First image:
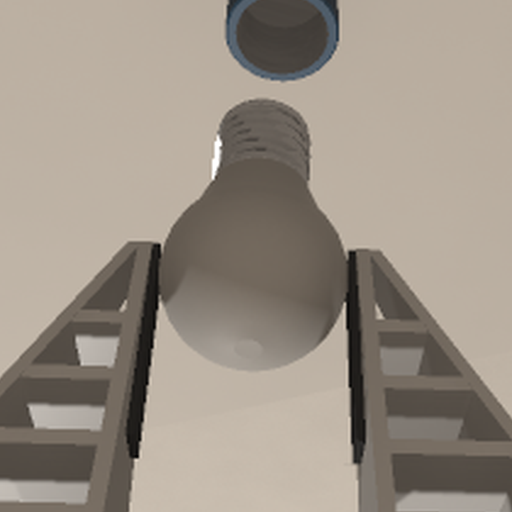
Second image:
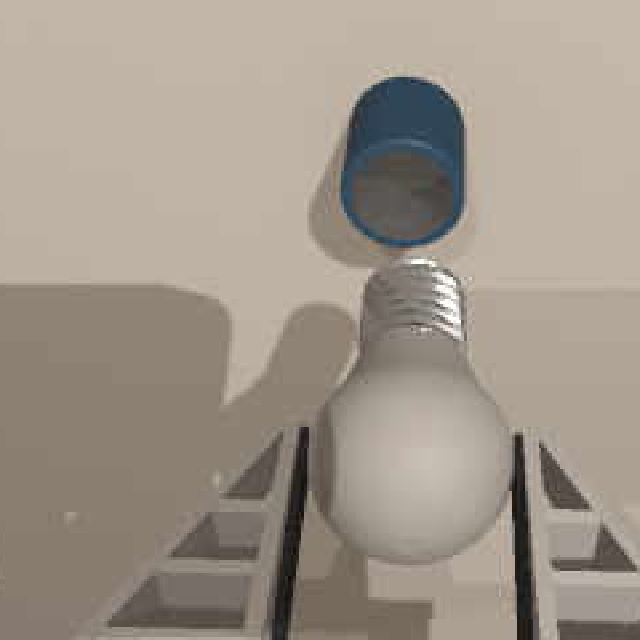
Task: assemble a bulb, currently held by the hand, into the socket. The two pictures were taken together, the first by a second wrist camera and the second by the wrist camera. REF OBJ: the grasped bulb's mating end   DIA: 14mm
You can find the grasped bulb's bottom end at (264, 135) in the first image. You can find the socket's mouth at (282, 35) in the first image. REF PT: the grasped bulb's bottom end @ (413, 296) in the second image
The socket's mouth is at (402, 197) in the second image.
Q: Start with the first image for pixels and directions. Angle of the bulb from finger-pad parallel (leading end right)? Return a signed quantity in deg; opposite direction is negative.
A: 1
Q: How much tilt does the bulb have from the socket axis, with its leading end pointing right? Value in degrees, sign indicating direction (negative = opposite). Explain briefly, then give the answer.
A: Leading end at (264, 135)
30 mm back along its center line: (253, 281)
If it were straight, that would be at (257, 287)
The difference has a component of 4.8 px left
At about 7.89 px/mm, that's 4.8 / 7.89 = 0.6 mm
Its tail end leans asin(0.6 / 30) = 1° that way, so its leading end points right
=> 1
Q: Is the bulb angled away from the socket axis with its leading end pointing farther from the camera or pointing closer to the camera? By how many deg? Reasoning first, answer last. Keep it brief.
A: If it were straight, the bulb would be seen about 40° from end-on
It's seen about 38° from end-on
Its tail end leans 40 - 38 = 2° closer to the camera, so its leading end points farther from the camera
=> Farther, 2 degrees
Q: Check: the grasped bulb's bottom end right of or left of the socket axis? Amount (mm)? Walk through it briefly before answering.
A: Leading end at (264, 135), socket at (282, 35)
Gap along the axis ≈ 24.6 mm
Pushed straight in, it lands at (267, 39)
Its miss has a component of 14.3 px left
Scale that way ≈ 6.05 px/mm
Offset = 14.3 / 6.05 = 2.4 mm
=> Left, 2.4 mm
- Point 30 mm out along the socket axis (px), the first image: (279, 155)
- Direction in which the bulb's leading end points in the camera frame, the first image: [0.02, -0.73, 0.68]
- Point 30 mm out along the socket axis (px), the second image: (394, 326)
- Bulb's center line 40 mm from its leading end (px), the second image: (409, 537)
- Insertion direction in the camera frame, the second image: [0.00, -0.75, 0.66]
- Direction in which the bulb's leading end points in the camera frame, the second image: [-0.01, -0.77, 0.63]
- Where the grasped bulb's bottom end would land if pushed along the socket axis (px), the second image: (418, 193)
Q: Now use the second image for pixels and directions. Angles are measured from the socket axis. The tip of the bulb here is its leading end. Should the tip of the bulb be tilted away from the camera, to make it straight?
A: Yes
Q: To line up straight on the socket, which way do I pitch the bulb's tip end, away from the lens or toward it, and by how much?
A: Away from the lens, 2°
